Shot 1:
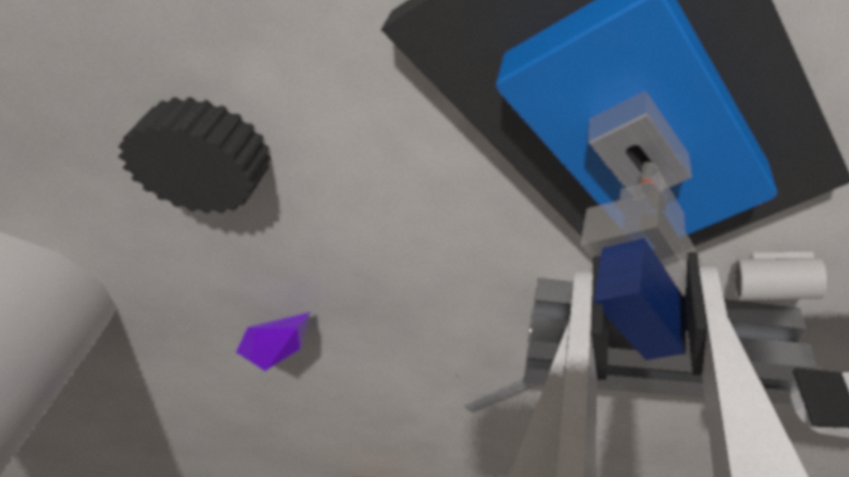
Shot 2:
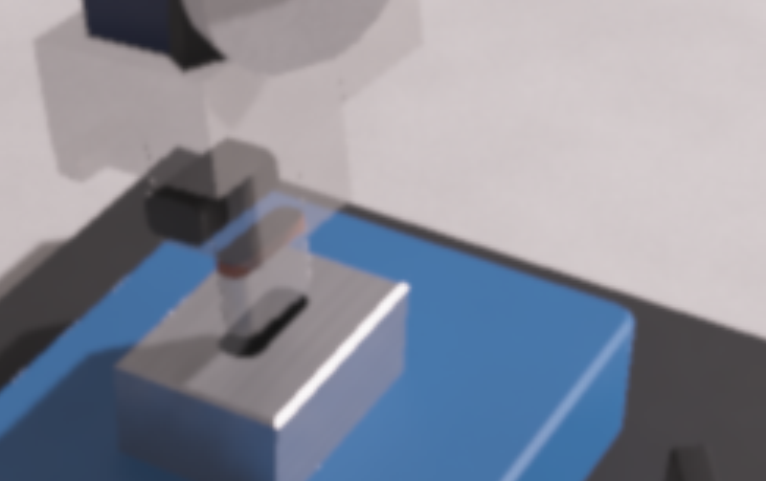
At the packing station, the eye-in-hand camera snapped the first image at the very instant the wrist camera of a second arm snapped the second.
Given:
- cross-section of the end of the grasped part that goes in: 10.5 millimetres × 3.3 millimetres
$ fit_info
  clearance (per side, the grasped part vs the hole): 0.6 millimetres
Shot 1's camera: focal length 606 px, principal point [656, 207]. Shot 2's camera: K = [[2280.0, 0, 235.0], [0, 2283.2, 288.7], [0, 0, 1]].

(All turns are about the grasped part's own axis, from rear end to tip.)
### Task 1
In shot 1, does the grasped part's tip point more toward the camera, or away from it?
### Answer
away

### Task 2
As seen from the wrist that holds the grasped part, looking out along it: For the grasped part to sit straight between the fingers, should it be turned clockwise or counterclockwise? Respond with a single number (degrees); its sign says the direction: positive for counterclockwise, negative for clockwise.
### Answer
-24

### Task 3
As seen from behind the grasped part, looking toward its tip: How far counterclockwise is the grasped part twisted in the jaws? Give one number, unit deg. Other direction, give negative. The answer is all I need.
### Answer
24
